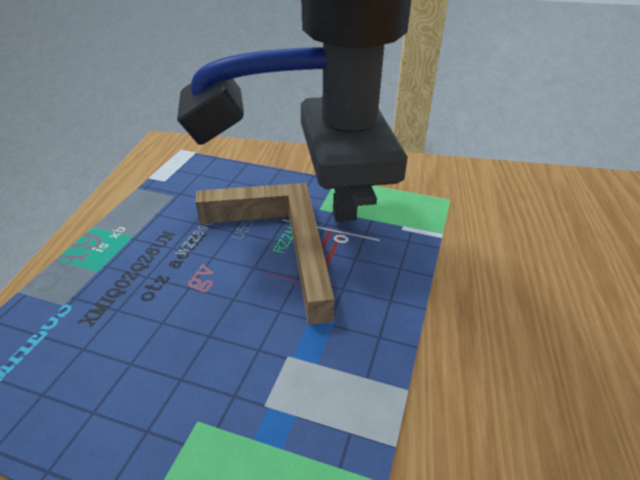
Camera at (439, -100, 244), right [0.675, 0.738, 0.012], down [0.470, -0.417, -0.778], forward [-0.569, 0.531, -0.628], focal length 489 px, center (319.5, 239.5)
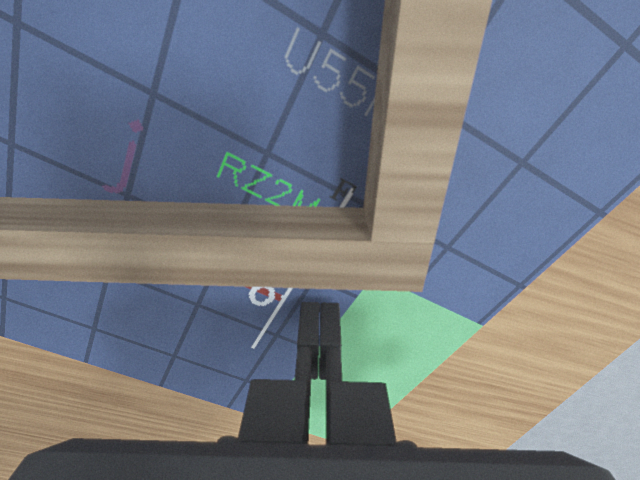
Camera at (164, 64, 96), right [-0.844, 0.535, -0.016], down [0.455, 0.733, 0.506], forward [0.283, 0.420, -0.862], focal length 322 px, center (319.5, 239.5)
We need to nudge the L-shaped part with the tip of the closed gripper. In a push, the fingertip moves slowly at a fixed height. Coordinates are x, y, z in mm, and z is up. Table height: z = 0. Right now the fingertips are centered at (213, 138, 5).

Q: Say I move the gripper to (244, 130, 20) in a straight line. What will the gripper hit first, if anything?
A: Nothing
